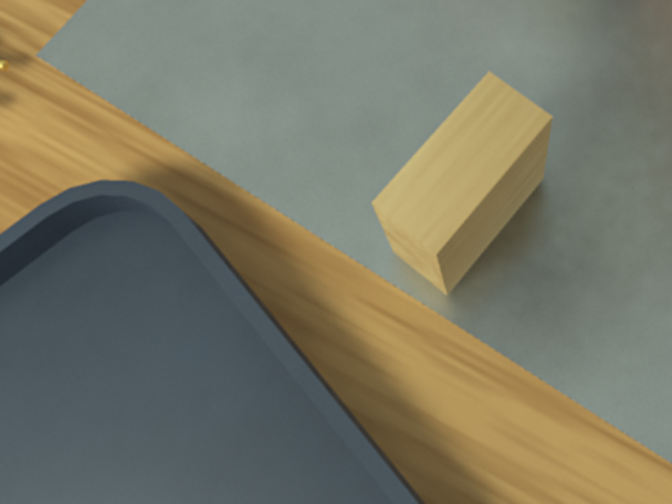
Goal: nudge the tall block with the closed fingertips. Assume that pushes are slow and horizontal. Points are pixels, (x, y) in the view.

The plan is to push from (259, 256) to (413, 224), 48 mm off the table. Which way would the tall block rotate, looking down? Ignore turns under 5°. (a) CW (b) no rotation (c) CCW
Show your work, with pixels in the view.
In the view, it goes mostly right.
The center of mass is at (467, 189). Projected to the push's height, it's at (465, 173).
The push's line passes below the center of mass.
Pushing right, below the center of mass, turns it counterclockwise.
Answer: c
